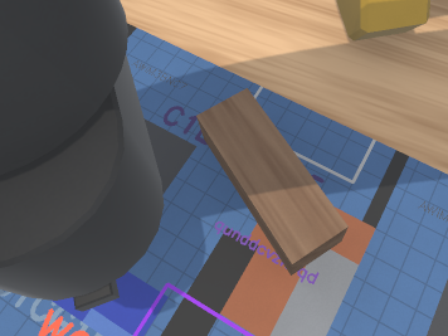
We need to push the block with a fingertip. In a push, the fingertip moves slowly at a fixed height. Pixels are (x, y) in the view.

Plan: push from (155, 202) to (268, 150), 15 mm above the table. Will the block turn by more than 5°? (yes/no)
yes
